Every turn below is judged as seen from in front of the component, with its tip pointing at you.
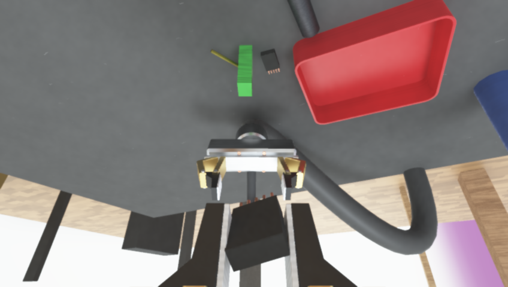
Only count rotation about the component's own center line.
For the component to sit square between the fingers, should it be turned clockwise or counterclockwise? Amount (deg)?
counterclockwise, 19°
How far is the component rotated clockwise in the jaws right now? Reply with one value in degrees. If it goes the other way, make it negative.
19
